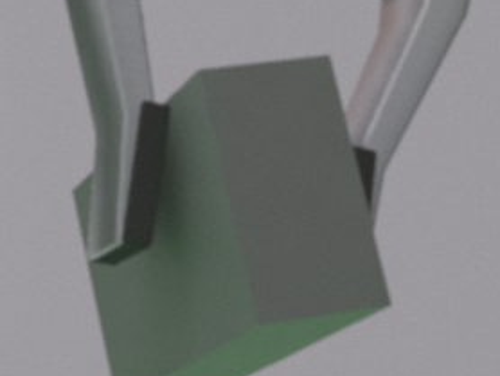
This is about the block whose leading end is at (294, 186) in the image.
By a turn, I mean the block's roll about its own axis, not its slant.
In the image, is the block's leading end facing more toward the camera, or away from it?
toward

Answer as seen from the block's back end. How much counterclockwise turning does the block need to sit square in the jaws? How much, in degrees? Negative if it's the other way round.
19

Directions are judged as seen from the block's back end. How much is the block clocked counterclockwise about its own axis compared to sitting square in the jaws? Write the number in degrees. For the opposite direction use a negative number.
-19

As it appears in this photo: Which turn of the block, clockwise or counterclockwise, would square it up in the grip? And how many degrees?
clockwise, 19 deg
